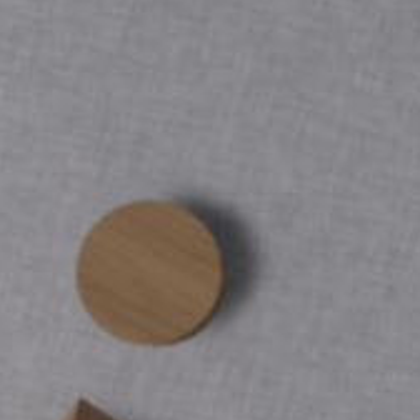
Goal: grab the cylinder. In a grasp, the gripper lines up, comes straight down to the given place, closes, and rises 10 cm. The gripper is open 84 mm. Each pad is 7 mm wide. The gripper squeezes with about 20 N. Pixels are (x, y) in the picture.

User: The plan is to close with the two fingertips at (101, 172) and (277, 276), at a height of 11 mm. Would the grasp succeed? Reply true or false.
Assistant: false
